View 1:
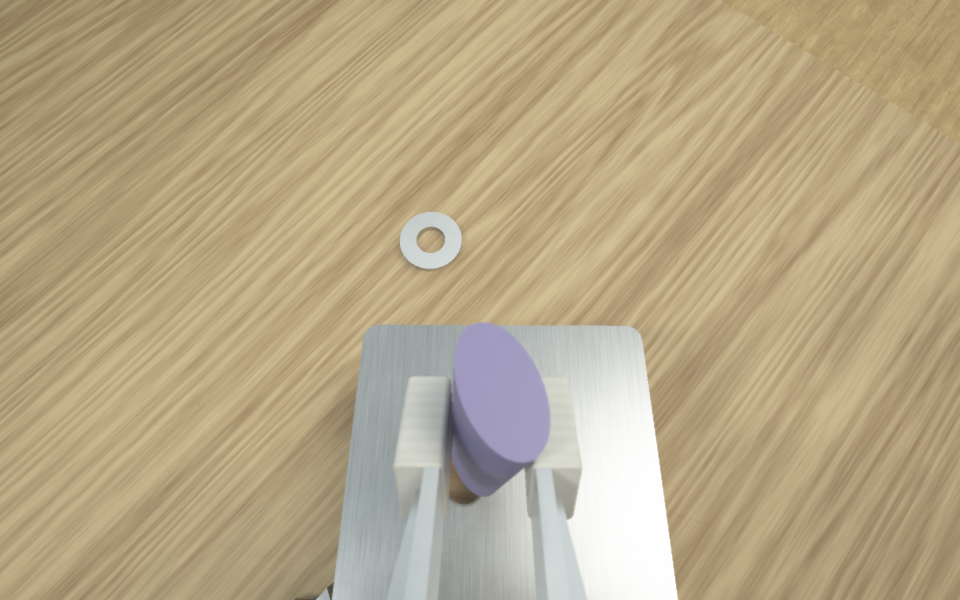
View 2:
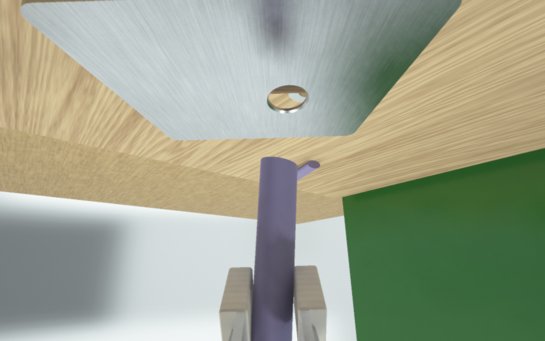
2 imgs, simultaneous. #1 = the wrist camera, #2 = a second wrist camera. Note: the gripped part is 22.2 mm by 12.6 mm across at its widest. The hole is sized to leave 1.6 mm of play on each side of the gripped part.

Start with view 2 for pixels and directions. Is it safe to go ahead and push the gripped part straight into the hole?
No. Tilt the gripped part's tail end 4 degrees right, pivoting on its tip. Roll it 22 degrees clockwise, as seen from its tail end. Move the gripped part 4.0 mm right and 2.0 mm farther from the camera. Then push it straight in.
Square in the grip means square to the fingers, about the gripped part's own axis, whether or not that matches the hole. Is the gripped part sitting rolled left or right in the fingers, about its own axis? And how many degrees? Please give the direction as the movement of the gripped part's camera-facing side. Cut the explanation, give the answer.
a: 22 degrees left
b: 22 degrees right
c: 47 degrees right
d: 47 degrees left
a
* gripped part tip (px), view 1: [475, 457]
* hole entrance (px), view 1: [464, 464]
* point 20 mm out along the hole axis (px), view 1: [462, 454]
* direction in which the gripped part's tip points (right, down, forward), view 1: [-0.06, 0.41, 0.91]
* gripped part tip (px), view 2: [279, 163]
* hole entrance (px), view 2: [287, 100]
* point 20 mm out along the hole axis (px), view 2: [289, 147]
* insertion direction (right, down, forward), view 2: [-0.03, -0.98, 0.19]
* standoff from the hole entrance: 26.8 mm
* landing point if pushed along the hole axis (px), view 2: [277, 99]
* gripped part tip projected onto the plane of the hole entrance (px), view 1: [476, 469]
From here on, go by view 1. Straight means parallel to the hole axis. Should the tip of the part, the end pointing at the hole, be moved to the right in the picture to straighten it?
Yes
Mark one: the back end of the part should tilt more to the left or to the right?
left
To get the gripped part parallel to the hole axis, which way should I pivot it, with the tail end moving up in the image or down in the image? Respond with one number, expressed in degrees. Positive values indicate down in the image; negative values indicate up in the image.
-1
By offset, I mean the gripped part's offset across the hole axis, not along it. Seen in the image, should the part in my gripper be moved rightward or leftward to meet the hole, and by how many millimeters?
Leftward, 4.0 mm
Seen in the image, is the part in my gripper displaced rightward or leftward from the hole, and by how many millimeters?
Rightward, 4.0 mm
